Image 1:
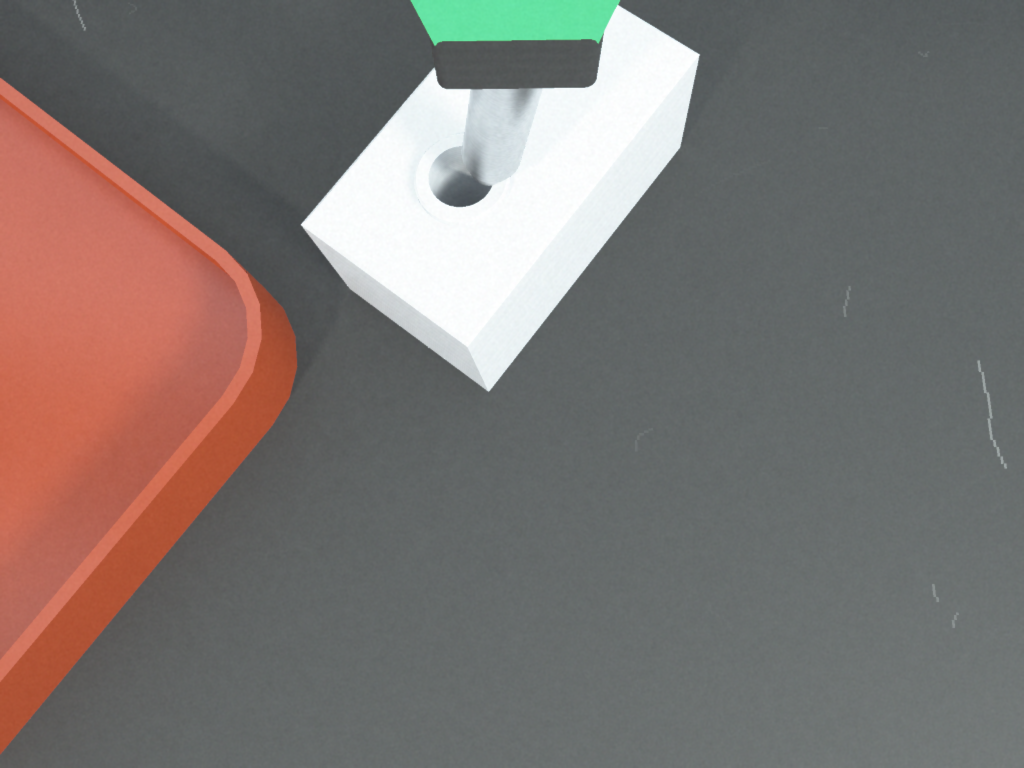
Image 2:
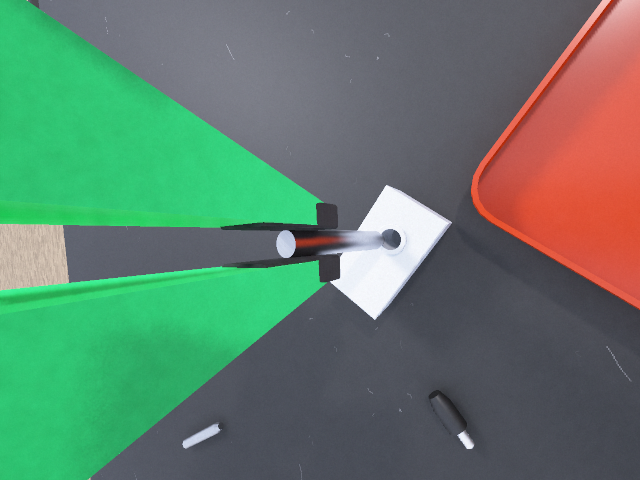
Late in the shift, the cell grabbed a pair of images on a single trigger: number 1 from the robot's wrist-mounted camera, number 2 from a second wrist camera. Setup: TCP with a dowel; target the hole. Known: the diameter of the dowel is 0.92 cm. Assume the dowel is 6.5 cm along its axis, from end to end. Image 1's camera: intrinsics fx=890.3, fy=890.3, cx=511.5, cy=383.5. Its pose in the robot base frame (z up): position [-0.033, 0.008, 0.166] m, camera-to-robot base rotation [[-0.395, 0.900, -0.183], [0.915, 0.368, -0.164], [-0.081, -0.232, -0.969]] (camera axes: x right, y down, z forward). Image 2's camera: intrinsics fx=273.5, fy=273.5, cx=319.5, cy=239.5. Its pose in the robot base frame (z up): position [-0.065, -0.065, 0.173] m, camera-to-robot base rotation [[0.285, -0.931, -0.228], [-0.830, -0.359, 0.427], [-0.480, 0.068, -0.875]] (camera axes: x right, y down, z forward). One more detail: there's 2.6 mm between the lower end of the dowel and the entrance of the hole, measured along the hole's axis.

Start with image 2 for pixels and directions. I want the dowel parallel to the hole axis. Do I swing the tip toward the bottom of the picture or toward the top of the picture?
up
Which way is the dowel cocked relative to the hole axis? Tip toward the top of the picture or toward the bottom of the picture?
down
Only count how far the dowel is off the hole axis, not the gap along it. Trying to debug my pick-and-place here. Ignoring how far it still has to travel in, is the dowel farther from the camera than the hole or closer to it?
Farther
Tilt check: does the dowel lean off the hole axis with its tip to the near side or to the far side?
near side
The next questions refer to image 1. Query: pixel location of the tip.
(488, 168)
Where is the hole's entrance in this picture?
(461, 176)
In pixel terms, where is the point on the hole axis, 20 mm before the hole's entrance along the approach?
(442, 111)
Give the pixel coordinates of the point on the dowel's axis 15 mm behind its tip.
(498, 125)
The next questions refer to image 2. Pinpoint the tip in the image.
(379, 239)
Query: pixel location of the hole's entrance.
(390, 239)
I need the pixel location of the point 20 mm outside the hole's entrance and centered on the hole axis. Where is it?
(378, 242)
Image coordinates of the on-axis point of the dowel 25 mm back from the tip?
(352, 241)
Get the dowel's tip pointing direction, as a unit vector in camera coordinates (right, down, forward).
[0.65, -0.02, 0.76]
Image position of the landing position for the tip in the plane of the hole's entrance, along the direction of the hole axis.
(381, 239)
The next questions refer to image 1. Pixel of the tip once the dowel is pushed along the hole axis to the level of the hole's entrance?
(489, 176)
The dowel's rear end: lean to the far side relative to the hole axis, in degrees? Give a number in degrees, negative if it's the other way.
-6
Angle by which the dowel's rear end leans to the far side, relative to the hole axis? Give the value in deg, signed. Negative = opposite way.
-6
